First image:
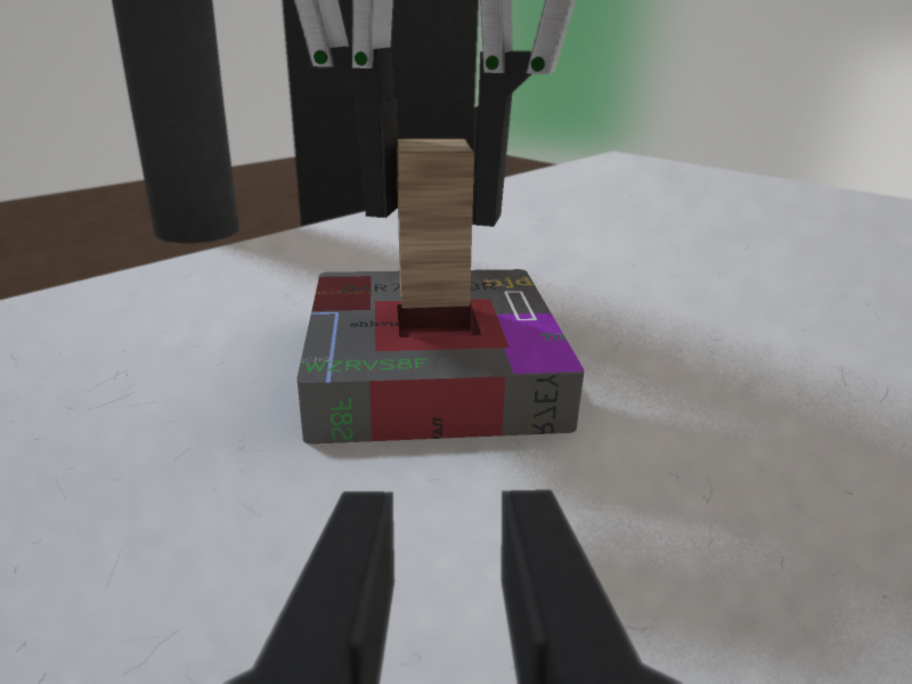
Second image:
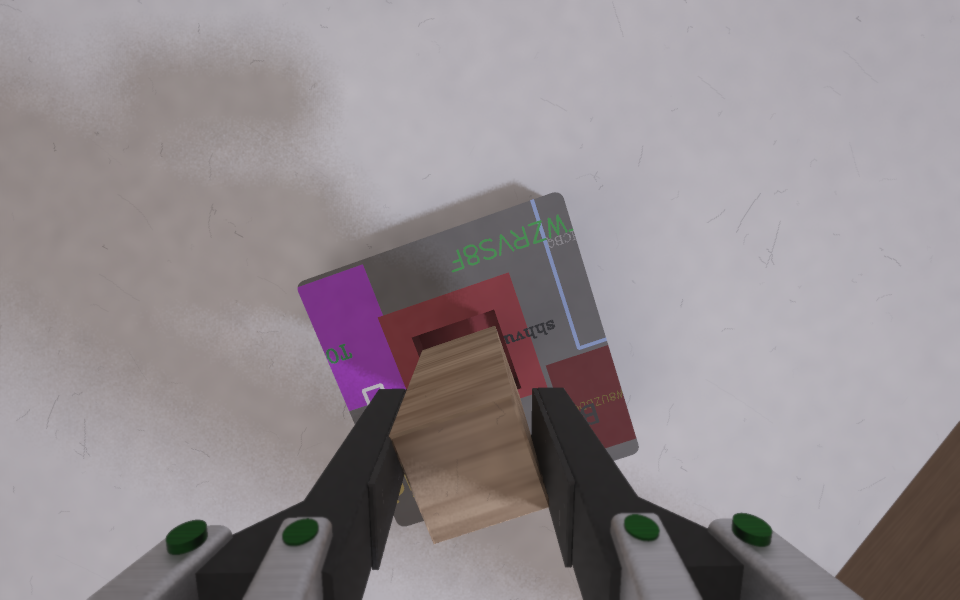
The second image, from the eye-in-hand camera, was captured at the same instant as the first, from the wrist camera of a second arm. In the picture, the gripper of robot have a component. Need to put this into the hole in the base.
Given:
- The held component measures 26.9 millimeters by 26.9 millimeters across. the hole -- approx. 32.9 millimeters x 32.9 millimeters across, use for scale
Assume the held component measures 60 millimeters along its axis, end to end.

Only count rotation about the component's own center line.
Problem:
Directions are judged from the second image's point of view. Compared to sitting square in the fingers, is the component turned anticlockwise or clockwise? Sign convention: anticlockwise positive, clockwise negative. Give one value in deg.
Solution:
19.0

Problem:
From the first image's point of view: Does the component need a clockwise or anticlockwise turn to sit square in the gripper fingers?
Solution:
Clockwise
